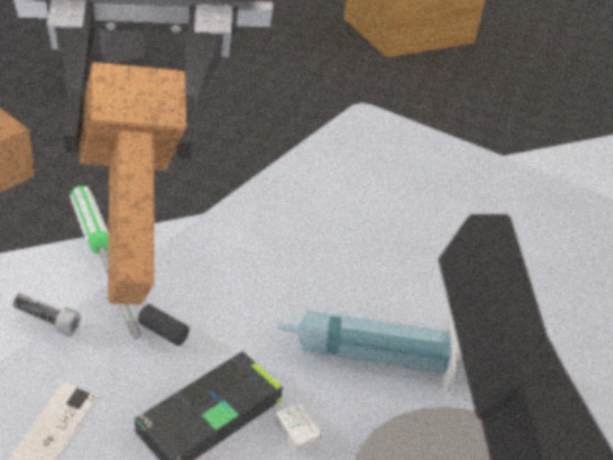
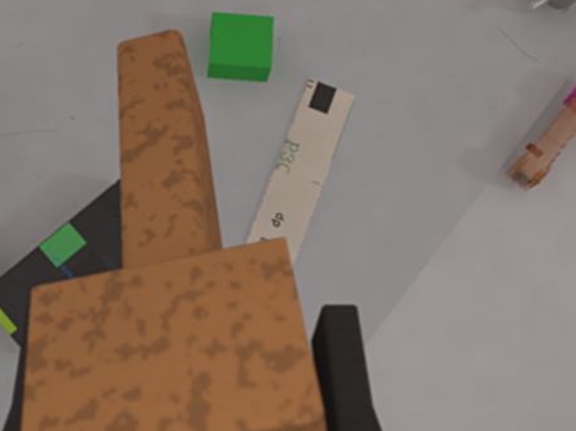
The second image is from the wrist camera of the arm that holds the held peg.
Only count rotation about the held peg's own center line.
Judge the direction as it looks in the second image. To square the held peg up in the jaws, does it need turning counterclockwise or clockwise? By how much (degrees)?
Clockwise, 12 degrees

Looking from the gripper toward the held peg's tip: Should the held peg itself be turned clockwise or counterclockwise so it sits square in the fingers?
Clockwise

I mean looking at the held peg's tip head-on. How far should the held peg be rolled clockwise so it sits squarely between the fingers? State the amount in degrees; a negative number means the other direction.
-12

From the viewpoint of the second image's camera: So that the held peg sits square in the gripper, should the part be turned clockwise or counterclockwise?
Clockwise
